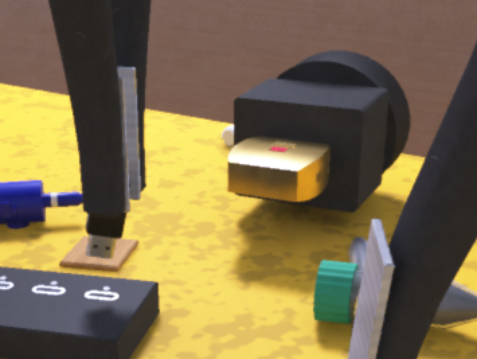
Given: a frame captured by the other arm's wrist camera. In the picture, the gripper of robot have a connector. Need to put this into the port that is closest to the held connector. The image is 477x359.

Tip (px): (99, 256)
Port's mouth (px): (101, 295)
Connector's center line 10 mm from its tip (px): (105, 224)
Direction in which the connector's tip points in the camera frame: [-0.21, 0.88, 0.42]
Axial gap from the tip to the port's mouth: 12 mm
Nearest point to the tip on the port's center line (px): (98, 258)
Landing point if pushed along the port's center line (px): (102, 293)
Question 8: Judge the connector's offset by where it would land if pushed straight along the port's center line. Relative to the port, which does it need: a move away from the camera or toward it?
toward
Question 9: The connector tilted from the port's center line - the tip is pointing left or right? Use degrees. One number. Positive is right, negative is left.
-14
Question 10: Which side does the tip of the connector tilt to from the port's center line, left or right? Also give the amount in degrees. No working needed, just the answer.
14° left
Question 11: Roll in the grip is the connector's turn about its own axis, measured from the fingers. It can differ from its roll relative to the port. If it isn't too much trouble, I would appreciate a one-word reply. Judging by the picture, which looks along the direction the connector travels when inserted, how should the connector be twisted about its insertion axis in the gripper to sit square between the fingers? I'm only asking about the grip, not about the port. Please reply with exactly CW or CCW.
CW
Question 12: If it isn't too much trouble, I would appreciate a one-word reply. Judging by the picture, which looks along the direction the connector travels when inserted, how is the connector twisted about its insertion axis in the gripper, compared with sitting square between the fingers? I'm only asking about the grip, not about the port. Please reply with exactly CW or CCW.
CCW
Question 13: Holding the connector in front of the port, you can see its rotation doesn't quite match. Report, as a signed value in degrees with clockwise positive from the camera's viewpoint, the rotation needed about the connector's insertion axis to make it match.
+26 degrees
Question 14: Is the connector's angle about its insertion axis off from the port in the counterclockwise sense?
Yes.
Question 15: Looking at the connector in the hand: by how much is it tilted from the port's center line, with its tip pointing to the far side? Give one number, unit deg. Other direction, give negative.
-4
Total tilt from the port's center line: 15°
